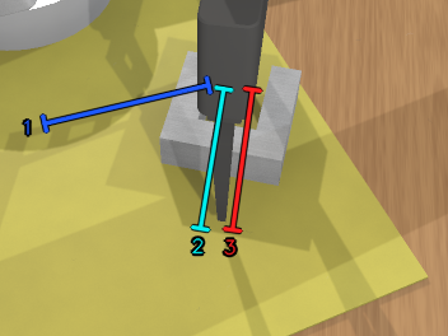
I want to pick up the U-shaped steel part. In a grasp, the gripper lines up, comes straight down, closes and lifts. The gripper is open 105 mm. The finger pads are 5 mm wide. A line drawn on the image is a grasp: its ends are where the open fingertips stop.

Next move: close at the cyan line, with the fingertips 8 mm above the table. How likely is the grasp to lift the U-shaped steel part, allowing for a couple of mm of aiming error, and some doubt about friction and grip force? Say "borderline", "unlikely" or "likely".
likely
